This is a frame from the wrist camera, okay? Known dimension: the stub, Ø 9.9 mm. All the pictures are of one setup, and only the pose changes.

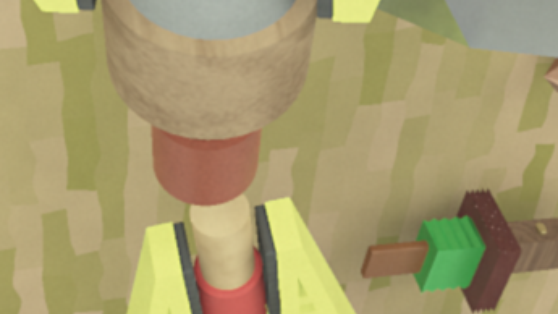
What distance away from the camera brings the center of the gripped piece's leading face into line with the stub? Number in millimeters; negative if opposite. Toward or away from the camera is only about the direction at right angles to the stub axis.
-1.6
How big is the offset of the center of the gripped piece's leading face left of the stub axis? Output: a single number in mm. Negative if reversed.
1.0
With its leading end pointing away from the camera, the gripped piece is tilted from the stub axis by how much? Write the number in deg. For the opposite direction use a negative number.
2
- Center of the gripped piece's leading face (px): (205, 161)

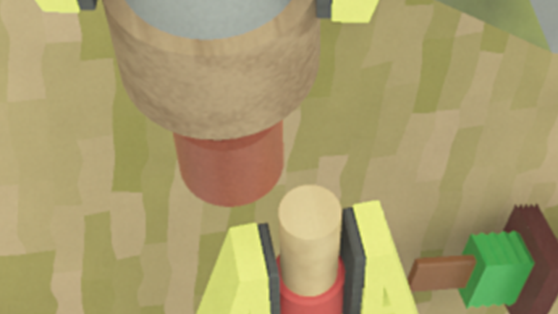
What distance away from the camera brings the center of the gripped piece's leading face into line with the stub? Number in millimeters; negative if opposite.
-7.3
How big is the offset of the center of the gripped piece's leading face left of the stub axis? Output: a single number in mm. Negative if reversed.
12.0
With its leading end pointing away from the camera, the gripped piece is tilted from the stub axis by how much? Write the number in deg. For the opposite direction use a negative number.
1
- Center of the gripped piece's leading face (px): (231, 162)

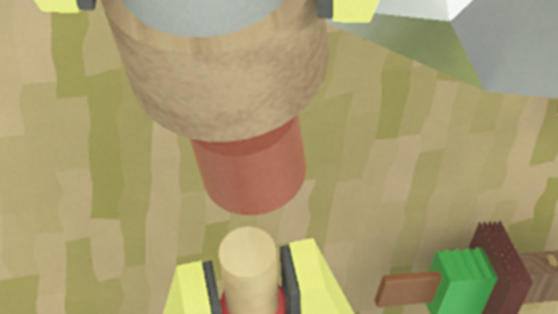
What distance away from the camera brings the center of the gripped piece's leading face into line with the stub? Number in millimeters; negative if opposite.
-0.5
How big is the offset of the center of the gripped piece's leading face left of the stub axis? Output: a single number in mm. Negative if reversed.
-2.4
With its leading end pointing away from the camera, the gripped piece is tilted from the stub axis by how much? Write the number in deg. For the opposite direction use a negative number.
-1
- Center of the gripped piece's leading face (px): (254, 171)

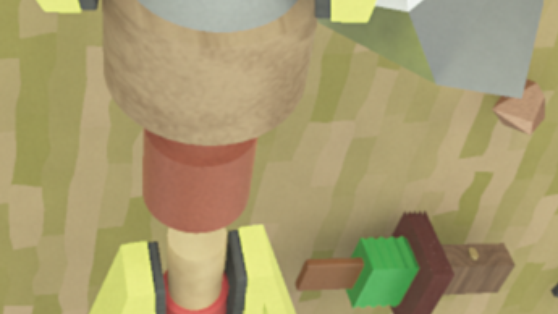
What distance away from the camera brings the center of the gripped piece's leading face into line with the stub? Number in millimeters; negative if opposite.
2.5
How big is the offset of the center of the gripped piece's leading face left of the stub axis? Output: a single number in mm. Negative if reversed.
0.5
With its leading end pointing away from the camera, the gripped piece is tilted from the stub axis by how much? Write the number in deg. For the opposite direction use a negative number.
-7
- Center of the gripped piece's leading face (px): (196, 190)

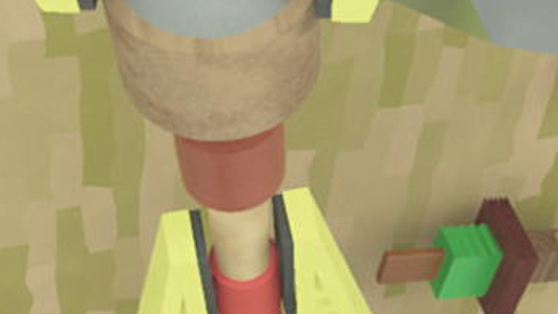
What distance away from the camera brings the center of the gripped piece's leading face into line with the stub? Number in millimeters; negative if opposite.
0.0
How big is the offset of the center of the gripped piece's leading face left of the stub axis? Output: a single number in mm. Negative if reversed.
0.0
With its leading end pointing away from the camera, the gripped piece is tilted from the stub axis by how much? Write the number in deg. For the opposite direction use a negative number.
0
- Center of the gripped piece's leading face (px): (233, 168)

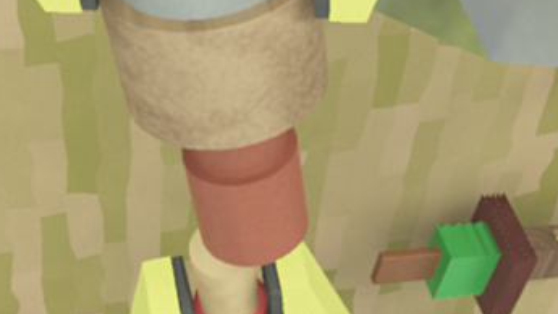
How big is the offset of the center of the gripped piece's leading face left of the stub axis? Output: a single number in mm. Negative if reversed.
-5.5
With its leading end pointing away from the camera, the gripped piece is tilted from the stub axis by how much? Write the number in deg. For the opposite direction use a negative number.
-17
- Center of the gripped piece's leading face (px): (255, 226)

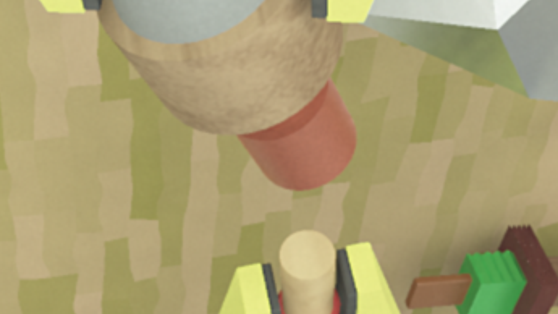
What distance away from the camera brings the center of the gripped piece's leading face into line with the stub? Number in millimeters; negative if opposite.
-3.0
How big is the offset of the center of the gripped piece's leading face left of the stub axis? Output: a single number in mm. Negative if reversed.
-0.2
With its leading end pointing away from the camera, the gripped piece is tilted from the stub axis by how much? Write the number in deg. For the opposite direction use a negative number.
4
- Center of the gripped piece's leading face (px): (307, 144)

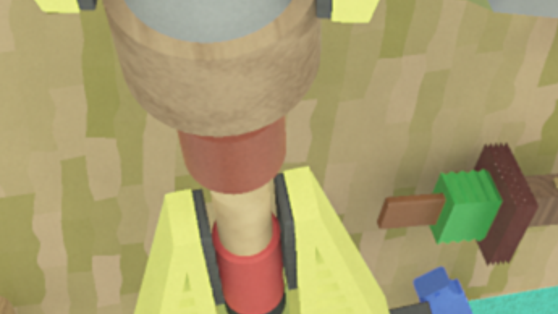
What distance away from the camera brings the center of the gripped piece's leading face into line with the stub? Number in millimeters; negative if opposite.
-0.3
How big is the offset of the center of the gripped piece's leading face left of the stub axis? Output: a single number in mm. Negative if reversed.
-0.1
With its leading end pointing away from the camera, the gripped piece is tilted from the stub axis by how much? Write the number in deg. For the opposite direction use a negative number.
0
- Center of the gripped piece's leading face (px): (234, 149)
